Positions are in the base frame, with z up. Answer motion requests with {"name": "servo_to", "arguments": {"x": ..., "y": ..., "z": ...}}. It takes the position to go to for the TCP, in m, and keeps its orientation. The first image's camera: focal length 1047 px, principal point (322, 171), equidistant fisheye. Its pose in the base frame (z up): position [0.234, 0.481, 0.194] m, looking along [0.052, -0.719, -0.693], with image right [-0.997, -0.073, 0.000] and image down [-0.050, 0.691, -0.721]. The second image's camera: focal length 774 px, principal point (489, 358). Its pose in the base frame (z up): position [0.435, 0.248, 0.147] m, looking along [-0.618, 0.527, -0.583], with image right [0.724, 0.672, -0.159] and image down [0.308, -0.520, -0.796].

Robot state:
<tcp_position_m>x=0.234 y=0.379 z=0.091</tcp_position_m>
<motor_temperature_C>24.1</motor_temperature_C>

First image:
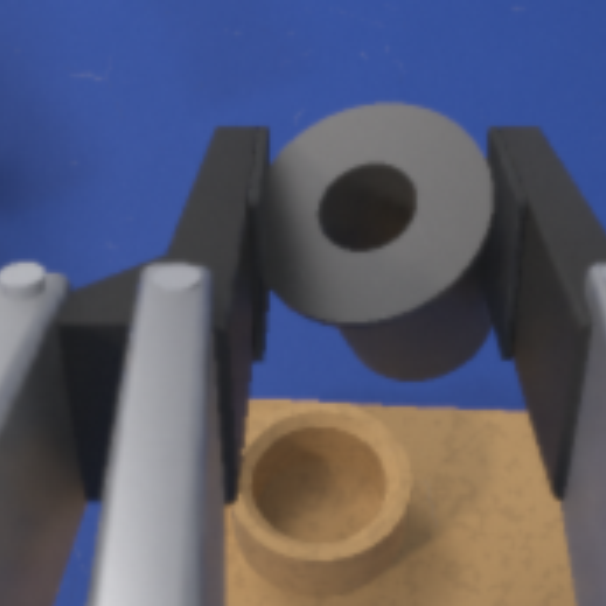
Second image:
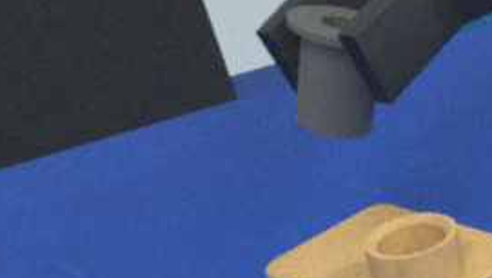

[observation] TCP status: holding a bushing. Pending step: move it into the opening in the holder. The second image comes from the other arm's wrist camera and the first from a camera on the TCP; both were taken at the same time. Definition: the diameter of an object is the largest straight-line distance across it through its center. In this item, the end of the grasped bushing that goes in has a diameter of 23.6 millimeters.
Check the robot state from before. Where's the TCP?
x=0.234 y=0.379 z=0.091

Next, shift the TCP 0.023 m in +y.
{"name": "servo_to", "arguments": {"x": 0.234, "y": 0.402, "z": 0.091}}
